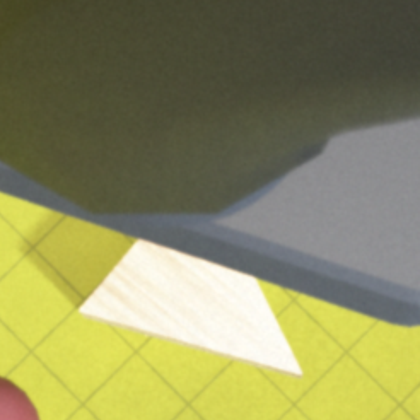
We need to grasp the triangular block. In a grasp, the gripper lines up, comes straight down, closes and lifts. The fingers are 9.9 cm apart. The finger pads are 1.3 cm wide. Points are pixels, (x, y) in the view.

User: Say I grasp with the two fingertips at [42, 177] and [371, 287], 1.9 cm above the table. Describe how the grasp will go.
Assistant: A finger catches its edge, and pushes it aside.
